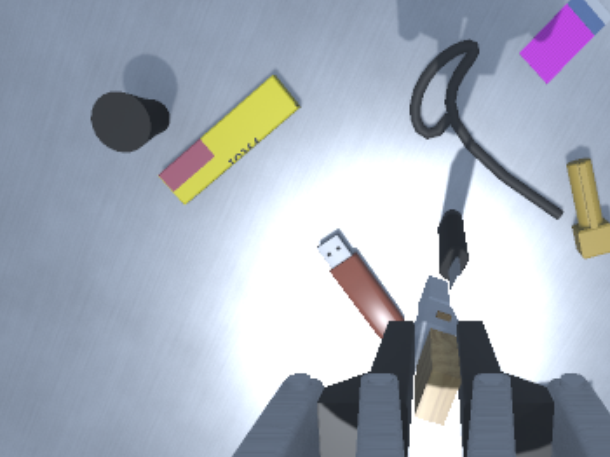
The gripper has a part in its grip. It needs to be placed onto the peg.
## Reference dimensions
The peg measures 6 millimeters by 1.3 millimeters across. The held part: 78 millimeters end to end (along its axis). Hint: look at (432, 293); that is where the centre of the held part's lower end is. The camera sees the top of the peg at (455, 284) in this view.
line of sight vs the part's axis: 16 deg
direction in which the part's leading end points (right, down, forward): [-0.02, -0.31, 0.95]
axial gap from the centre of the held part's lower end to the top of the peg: 14.0 mm
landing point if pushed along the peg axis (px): (432, 280)
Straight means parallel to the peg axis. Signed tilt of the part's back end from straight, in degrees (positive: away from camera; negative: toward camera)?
-2°
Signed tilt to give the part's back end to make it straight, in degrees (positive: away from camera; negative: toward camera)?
+2°
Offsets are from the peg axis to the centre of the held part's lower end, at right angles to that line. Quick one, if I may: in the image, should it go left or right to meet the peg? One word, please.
right
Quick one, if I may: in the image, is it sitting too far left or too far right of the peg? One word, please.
left
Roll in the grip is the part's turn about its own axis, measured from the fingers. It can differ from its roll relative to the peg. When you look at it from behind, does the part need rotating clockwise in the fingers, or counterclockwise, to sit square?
counterclockwise
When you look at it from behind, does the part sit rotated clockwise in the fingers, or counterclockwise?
clockwise
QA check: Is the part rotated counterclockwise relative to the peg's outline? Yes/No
Yes
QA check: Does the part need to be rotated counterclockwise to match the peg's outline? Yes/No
No
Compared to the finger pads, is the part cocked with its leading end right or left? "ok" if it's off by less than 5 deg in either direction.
ok
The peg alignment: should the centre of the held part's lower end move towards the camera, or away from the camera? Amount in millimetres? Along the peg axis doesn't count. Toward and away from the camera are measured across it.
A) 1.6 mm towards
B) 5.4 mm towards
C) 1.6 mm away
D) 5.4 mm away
C
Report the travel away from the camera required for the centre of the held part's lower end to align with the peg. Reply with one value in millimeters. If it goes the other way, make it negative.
1.6
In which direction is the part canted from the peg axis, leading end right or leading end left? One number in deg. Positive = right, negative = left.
-1
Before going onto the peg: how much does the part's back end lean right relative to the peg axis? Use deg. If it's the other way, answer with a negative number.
1
